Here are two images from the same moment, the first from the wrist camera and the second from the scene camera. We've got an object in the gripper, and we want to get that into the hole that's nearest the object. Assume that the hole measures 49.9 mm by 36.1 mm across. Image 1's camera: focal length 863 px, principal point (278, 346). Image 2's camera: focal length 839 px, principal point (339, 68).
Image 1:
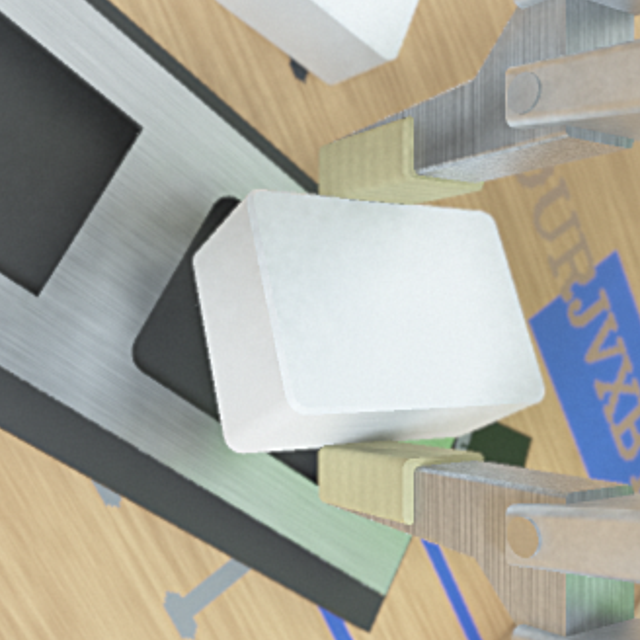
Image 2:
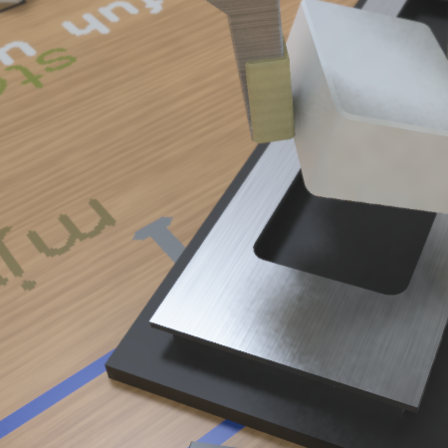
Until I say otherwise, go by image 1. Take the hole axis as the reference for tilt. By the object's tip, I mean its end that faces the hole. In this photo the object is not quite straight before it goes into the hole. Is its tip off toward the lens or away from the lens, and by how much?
Away from the lens, 1.9°

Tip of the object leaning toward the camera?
No

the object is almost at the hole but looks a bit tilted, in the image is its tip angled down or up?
its tip is angled down.

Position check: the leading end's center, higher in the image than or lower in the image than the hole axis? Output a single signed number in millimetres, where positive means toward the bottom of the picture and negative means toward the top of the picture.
0

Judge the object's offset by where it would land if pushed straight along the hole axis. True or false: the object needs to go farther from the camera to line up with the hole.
True

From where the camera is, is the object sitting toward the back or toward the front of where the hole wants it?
front

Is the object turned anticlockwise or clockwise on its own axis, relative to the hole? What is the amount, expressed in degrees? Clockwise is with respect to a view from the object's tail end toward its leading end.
31.8° anticlockwise

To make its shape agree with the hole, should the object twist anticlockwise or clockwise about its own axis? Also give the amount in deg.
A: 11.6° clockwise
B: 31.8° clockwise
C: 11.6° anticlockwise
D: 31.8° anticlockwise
B

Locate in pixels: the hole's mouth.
(279, 346)

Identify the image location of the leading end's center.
(334, 348)

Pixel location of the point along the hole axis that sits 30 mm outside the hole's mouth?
(382, 346)

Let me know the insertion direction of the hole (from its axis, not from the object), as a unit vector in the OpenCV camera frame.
[-0.54, 0.00, 0.84]

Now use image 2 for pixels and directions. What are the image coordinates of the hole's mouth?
(361, 199)

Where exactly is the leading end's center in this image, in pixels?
(358, 136)

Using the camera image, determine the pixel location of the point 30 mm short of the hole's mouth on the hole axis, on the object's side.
(360, 99)

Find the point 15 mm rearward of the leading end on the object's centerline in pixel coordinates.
(382, 82)

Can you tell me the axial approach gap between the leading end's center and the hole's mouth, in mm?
19

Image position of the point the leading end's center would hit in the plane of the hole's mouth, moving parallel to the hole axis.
(359, 196)

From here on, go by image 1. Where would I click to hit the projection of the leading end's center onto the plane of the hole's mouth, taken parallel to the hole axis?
(274, 347)
